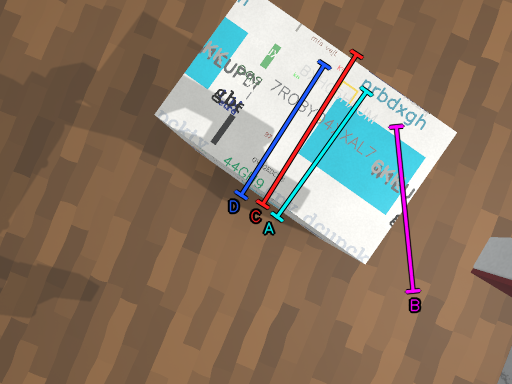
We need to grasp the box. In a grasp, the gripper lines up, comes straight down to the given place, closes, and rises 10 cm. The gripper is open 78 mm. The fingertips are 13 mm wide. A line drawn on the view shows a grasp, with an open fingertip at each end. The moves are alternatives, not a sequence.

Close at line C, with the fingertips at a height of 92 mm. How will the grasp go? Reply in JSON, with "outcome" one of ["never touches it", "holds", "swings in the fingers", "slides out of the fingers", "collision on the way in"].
{"outcome": "holds"}

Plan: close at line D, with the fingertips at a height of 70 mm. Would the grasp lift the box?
Yes.

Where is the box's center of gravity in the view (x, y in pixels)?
(292, 144)
